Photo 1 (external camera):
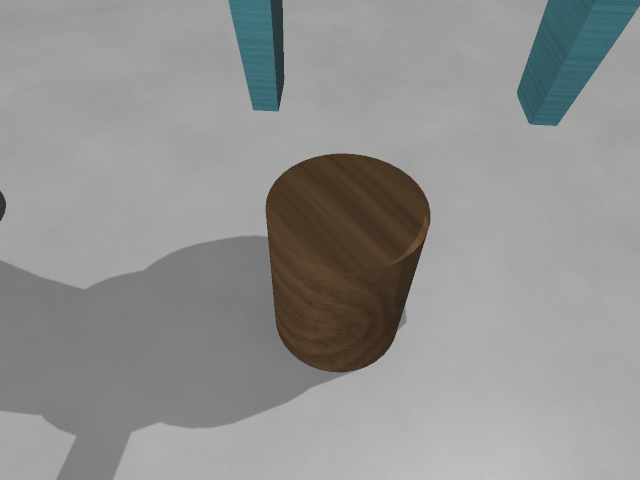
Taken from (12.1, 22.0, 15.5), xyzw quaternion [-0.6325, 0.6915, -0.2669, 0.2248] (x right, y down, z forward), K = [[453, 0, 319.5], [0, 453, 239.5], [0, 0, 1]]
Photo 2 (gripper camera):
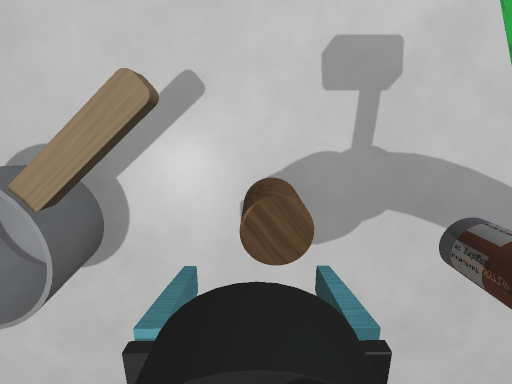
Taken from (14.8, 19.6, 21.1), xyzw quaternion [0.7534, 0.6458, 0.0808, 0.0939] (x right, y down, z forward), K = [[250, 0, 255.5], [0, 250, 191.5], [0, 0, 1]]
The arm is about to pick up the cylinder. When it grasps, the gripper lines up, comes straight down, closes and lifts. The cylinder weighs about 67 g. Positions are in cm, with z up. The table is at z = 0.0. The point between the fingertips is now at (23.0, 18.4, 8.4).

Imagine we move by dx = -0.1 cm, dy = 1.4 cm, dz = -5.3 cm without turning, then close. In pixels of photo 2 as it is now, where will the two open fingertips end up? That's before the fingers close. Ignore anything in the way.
(230, 235) and (318, 235)

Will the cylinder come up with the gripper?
Yes
